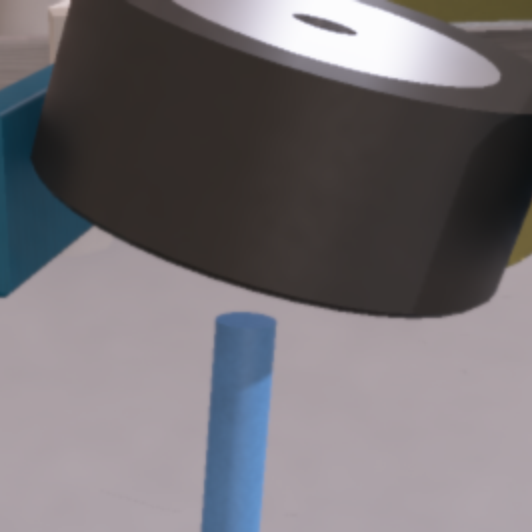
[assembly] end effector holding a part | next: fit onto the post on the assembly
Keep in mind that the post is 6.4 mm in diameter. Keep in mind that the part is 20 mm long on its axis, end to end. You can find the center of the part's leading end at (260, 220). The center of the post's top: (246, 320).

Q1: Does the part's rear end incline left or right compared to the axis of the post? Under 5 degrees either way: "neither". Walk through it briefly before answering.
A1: Lower end at (260, 220)
20 mm back along its center line: (324, 25)
If it were straight, that would be at (276, 16)
The difference has a component of 48.4 px right
At about 10.45 px/mm, that's 48.4 / 10.45 = 4.6 mm
Its rear end leans asin(4.6 / 20) = 13° that way, so its lower end points left
Final answer: Right
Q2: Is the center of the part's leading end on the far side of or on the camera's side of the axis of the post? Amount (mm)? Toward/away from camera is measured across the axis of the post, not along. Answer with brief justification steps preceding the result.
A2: Lower end at (260, 220), post at (246, 320)
Gap along the axis ≈ 11.4 mm
Pushed straight on, it lands at (252, 330)
Its miss has a component of 9.7 px towards the camera
Scale that way ≈ 2.59 px/mm
Offset = 9.7 / 2.59 = 3.7 mm
Final answer: 3.7 mm to the camera's side
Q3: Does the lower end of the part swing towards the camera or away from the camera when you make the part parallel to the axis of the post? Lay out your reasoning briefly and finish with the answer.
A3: If it were straight, the part would be seen about 77° from end-on
It's seen about 75° from end-on
Its rear end leans 77 - 75 = 2° towards the camera, so its lower end points away from the camera
Final answer: Towards
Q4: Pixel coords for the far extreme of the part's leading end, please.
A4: (267, 161)
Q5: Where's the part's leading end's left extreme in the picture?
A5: (30, 155)
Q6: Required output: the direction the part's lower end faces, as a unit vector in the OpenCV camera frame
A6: [-0.23, 0.85, 0.48]
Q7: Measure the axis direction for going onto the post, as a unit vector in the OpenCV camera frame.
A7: [-0.01, 0.91, 0.41]
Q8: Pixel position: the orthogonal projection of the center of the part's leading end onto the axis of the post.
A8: (254, 212)
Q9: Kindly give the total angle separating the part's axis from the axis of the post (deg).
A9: 14
